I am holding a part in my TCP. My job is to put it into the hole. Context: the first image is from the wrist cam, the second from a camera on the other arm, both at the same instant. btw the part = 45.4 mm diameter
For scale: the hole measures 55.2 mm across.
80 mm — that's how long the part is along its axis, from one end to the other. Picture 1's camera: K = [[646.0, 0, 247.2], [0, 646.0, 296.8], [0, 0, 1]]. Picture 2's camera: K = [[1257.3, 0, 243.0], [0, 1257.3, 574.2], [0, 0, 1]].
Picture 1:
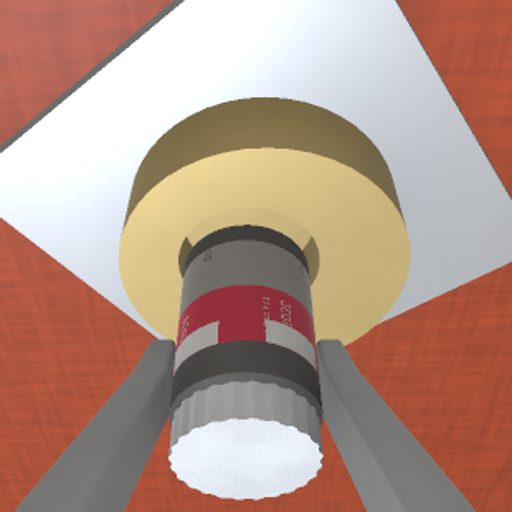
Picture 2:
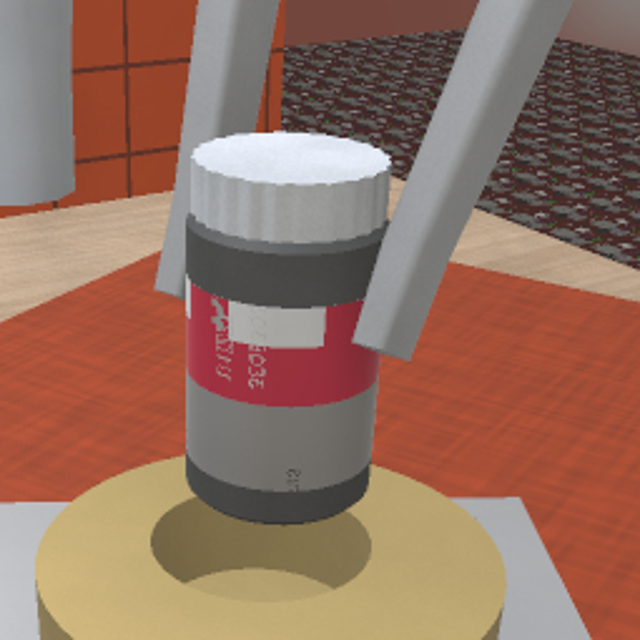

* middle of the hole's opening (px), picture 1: (249, 264)
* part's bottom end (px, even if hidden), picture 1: (246, 269)
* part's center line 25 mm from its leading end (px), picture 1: (246, 319)
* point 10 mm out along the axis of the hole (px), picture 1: (249, 282)
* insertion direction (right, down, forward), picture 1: [0.00, -0.71, 0.71]
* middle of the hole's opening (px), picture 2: (261, 540)
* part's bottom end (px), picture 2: (277, 483)
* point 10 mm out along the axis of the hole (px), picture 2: (262, 505)
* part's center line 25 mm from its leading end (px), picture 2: (281, 390)
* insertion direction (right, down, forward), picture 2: [-0.02, 0.84, 0.54]
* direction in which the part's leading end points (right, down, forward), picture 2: [-0.02, 0.84, 0.54]
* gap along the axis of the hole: 12.2 mm
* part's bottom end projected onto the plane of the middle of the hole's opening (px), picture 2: (275, 525)
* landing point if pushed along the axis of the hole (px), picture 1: (246, 248)

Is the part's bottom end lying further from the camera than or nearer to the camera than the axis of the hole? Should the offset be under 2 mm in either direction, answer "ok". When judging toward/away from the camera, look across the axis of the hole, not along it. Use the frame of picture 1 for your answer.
nearer

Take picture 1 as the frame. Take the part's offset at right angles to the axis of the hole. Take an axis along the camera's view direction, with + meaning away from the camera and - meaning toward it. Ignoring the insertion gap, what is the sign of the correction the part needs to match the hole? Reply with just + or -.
+

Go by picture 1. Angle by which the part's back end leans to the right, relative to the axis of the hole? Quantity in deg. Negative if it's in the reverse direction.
0

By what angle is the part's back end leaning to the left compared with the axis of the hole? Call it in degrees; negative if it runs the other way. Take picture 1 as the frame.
0

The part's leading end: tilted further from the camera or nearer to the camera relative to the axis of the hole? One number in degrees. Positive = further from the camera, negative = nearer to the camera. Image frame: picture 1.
0

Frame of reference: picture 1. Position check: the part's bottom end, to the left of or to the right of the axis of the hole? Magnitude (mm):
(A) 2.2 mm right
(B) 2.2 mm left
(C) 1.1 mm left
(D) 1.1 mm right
C

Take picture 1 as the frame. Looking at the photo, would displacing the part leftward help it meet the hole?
No
